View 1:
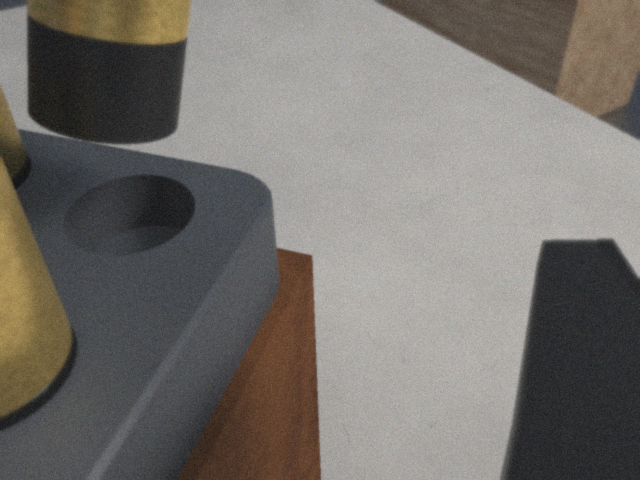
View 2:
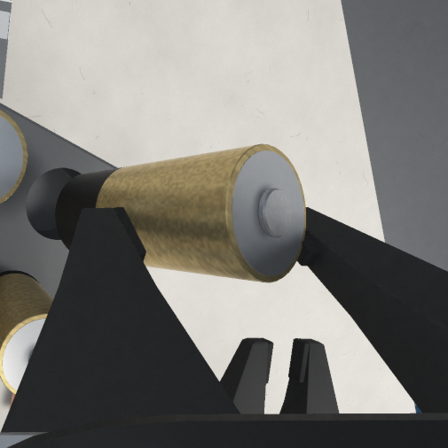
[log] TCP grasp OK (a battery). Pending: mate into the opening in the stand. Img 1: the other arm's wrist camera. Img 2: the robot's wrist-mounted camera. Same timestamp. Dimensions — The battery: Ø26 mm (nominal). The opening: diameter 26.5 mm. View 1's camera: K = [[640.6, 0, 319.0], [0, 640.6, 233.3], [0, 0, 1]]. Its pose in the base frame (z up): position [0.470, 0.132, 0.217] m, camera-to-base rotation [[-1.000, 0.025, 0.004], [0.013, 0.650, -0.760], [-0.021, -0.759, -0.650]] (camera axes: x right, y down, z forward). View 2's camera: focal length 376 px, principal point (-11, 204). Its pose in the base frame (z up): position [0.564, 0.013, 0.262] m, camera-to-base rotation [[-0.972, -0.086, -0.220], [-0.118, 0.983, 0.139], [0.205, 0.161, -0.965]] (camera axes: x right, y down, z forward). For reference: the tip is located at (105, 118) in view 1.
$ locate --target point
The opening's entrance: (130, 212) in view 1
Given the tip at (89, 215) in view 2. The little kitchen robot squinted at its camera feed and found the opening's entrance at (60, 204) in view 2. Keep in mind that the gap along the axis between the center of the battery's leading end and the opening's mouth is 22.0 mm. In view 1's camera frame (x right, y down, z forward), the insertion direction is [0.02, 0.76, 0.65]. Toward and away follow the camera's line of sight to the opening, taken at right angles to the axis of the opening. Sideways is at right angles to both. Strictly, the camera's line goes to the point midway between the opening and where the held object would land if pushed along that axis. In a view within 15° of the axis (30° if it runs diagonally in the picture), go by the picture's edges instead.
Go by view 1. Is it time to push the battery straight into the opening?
No. Tilt the battery's tail end 17° left and 7° towards the camera, pivoting on its tip. Then slide it straight in.
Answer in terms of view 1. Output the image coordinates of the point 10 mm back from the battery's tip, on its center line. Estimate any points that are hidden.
(108, 64)
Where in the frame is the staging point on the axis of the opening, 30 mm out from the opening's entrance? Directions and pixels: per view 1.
(93, 78)
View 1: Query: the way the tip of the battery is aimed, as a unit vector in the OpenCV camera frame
[-0.20, 0.87, 0.46]
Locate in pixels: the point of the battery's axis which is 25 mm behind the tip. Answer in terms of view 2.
(158, 214)
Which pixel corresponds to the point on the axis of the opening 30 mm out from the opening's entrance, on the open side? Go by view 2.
(101, 221)
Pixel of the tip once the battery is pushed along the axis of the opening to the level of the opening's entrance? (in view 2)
(61, 204)
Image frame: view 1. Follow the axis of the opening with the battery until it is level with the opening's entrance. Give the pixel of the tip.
(131, 211)
